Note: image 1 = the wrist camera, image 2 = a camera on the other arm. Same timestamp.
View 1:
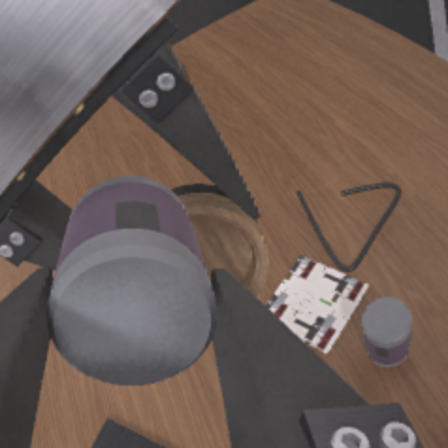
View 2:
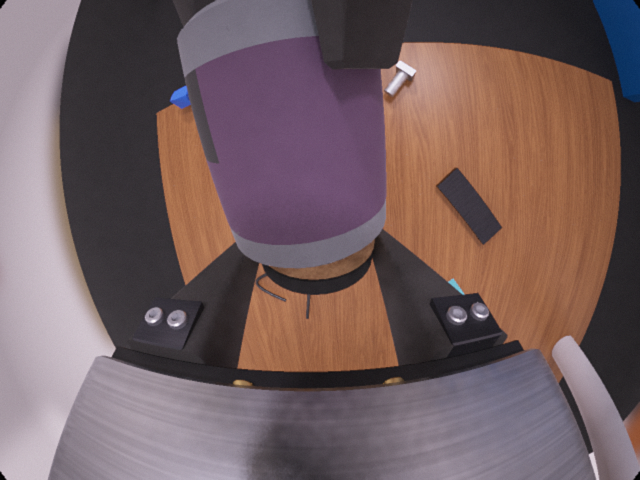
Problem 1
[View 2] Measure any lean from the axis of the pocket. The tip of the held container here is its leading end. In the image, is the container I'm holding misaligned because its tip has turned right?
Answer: Yes
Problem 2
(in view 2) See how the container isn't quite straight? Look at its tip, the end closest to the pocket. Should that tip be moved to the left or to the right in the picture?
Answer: Left
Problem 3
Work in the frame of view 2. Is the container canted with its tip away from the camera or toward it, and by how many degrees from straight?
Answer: Tip toward the camera, 2°
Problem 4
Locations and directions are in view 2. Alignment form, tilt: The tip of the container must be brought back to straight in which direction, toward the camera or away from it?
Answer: The tip must be brought back 2° away from the camera.
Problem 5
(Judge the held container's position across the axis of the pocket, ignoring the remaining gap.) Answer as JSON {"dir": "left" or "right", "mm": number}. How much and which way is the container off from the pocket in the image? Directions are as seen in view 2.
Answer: {"dir": "left", "mm": 2.0}
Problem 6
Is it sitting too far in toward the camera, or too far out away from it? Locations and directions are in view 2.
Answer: Too far in toward the camera
